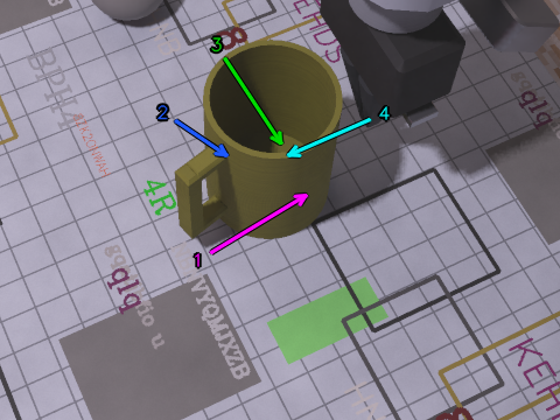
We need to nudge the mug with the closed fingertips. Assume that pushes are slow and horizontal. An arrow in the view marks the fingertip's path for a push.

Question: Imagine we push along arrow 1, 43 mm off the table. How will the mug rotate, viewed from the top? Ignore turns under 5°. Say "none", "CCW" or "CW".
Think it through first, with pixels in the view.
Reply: The push goes from (211, 252) to (305, 195).
In the view, it goes mostly right.
The center of mass is at (261, 154).
The push's line passes below the center of mass.
Pushing right, below the center of mass, turns it counterclockwise.
Answer: CCW
